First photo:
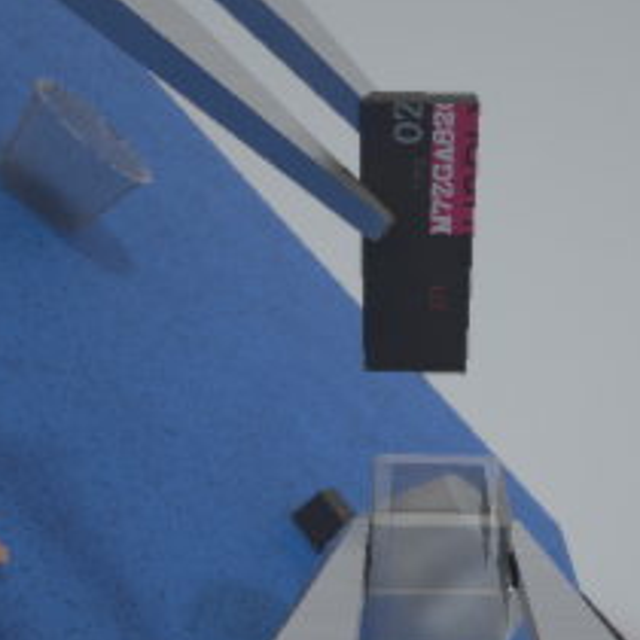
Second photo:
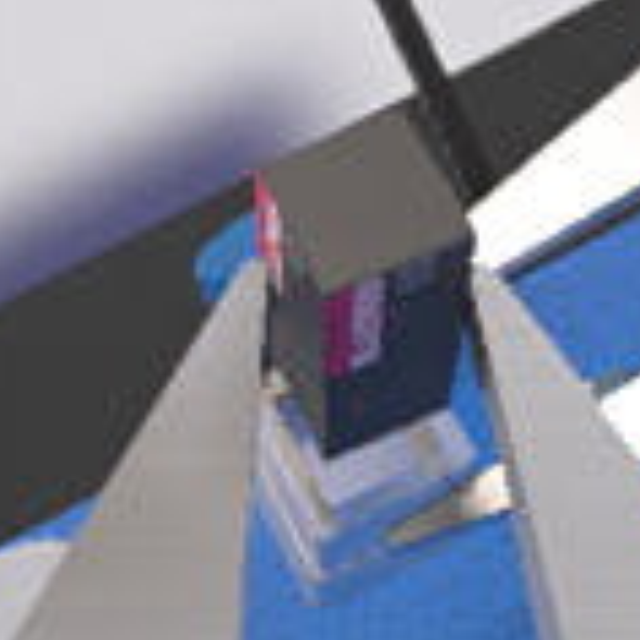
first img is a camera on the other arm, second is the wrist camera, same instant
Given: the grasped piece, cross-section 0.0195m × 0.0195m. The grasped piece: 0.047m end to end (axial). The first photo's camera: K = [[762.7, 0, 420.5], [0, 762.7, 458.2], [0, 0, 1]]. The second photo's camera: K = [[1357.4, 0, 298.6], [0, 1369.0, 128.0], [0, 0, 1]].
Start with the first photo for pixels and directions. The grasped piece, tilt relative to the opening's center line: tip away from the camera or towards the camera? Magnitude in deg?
0°

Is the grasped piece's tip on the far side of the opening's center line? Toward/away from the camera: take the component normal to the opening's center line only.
Yes

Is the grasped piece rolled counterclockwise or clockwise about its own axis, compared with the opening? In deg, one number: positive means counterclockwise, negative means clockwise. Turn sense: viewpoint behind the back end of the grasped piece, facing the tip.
-3

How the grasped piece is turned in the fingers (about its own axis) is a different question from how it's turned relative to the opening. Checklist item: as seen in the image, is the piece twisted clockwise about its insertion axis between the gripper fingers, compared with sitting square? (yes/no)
No

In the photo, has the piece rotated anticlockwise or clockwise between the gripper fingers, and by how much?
It has rotated 25° anticlockwise between the fingers.

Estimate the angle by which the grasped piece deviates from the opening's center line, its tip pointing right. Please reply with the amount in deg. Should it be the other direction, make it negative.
0

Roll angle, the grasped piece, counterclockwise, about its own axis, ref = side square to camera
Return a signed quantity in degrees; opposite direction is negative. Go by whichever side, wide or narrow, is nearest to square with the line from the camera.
-2
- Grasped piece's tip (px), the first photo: [417, 354]
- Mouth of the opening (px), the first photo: [439, 487]
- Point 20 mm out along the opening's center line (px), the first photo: [441, 403]
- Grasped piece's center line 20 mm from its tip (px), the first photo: [418, 254]
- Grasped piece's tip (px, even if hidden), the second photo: [357, 378]
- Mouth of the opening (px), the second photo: [356, 423]
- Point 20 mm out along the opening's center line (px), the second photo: [358, 368]
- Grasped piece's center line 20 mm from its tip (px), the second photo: [359, 310]
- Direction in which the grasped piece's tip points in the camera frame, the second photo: [0.02, 0.59, 0.81]
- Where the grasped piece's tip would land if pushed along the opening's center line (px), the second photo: [353, 459]
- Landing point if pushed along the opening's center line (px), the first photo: [415, 479]

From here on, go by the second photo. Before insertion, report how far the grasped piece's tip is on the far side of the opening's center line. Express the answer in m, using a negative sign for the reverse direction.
-0.006

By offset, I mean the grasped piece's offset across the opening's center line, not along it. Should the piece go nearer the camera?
No
